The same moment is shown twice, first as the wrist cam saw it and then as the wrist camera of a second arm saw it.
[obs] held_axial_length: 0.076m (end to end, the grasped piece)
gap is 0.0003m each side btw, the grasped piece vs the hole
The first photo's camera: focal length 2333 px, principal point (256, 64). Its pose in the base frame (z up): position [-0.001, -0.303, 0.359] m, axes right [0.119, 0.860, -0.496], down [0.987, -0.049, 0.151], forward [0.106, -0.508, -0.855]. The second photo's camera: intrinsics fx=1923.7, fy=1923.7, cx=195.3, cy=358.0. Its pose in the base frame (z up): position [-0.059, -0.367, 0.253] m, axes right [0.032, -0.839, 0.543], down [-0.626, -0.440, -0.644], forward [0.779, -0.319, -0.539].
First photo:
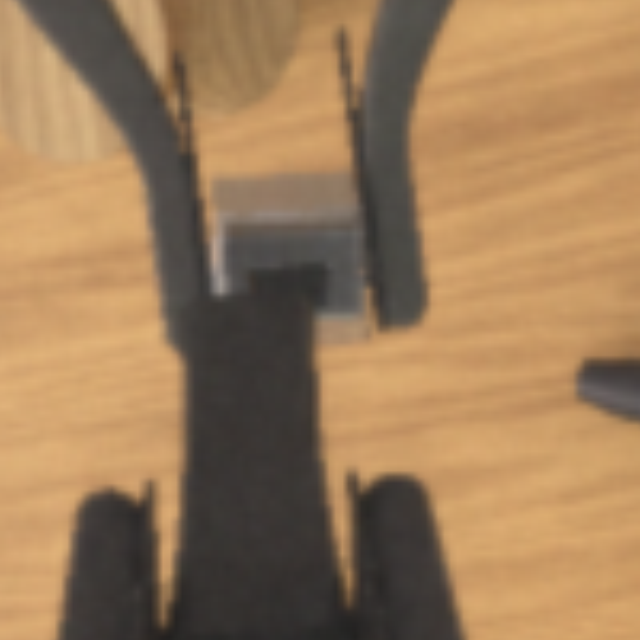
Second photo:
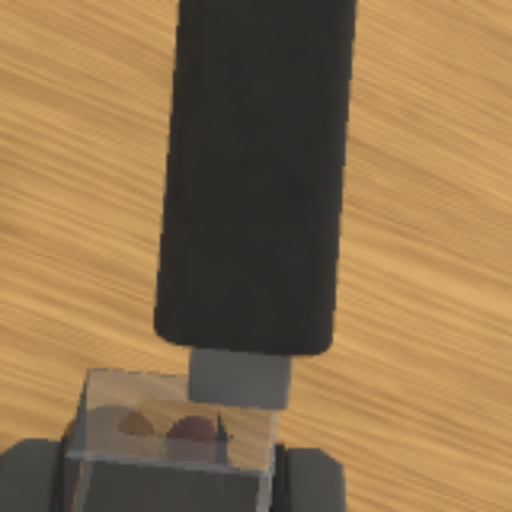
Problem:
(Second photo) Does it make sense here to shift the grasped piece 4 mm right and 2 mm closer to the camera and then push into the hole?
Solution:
No. That move goes the wrong way. Move the grasped piece 4 mm left and 2 mm closer to the camera. Then guide it straight in.
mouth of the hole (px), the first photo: (292, 291)
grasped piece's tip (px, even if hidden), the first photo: (247, 321)
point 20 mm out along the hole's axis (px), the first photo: (300, 360)
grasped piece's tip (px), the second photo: (239, 391)
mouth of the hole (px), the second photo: (176, 416)
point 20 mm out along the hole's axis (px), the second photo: (188, 161)
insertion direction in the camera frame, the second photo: [-0.05, 0.83, 0.56]
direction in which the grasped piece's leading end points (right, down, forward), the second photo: [-0.05, 0.83, 0.56]
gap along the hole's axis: 1 mm
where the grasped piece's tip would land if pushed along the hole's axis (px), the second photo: (238, 403)
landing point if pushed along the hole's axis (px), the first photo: (247, 317)
